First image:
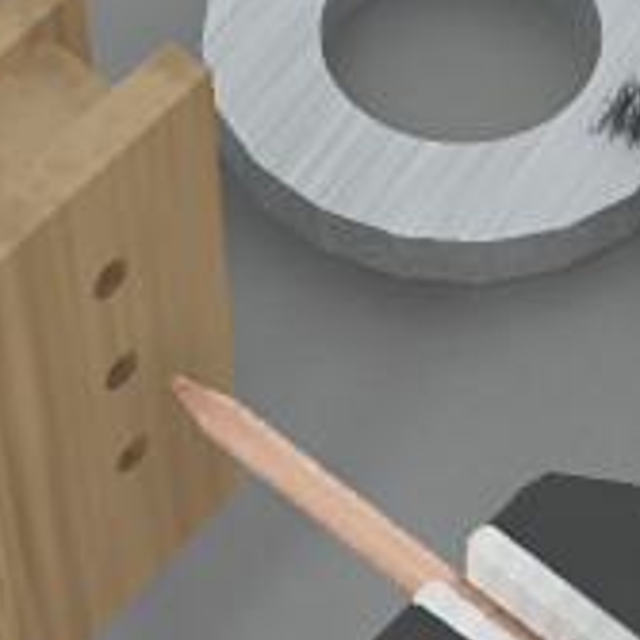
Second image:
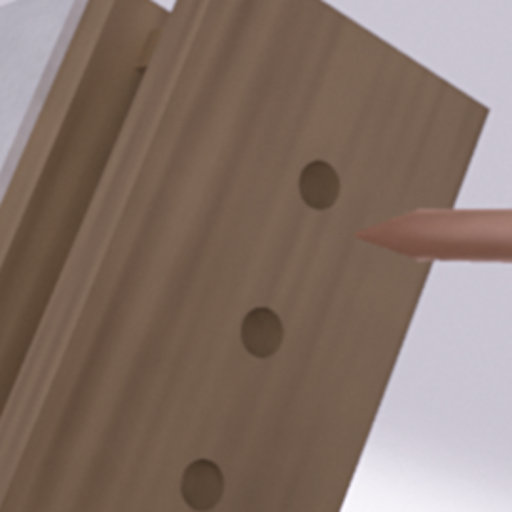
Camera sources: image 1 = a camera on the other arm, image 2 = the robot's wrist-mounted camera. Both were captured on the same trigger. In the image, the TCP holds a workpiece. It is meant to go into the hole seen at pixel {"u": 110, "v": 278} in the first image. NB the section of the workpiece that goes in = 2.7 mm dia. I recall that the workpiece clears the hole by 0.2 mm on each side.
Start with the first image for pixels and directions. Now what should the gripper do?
Swing the workpiece's back end 2° nearer to the camera, pivoting on its tip. Move the workpiece 2.7 mm toward the top of the picture and 3.3 mm nearer to the camera. Then guide it straight in.
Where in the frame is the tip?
(170,377)
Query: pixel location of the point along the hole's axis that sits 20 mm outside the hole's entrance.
(372,466)
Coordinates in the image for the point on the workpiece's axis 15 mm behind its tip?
(362,527)
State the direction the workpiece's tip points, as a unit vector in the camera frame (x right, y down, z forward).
[-0.74, -0.56, 0.37]
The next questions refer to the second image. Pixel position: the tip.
(358,234)
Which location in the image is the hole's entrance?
(319,185)
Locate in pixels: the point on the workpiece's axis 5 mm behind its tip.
(437,235)
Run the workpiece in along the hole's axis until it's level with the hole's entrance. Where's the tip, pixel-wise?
(282,237)
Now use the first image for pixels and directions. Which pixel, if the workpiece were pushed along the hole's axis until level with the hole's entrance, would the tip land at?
(103,328)
